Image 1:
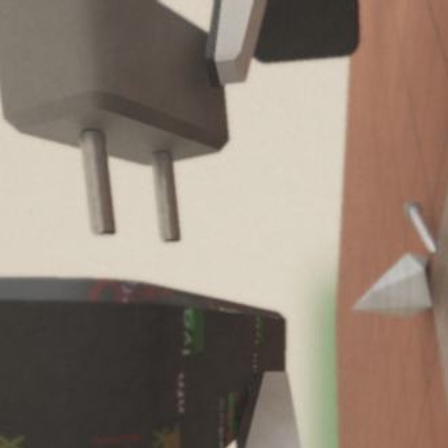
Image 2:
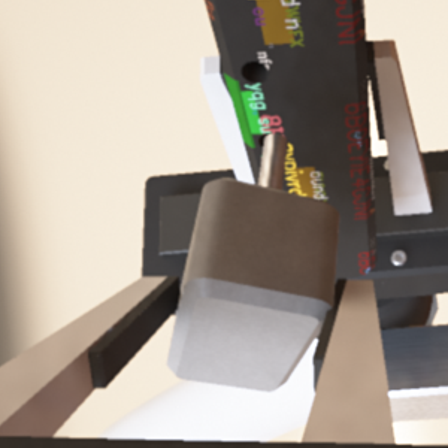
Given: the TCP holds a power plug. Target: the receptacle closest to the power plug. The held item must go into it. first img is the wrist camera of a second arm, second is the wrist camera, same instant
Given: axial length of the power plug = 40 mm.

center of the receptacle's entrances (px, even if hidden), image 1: (148, 302)
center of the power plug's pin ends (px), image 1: (139, 239)
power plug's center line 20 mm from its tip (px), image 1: (127, 129)
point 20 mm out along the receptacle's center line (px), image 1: (147, 199)
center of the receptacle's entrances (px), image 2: (263, 109)
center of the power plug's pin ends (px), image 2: (266, 169)
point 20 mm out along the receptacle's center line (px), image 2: (260, 185)
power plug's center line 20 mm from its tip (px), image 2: (254, 253)
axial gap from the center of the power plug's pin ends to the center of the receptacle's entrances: 11.6 mm
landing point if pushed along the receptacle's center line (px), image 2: (267, 127)
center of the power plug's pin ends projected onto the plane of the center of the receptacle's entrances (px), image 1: (140, 301)
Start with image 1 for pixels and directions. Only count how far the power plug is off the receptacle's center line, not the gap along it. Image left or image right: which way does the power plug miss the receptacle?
Image left
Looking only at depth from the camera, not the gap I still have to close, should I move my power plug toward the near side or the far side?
Toward the far side.
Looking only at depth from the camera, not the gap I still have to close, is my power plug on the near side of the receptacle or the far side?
It's on the near side.
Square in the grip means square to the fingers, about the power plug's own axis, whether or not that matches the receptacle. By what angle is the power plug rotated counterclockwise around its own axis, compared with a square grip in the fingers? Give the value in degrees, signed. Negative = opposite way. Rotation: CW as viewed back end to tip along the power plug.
-21.1
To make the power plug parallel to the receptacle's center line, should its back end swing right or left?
right
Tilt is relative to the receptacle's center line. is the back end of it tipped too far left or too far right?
left
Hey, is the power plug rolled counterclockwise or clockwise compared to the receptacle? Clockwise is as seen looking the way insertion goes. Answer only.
clockwise
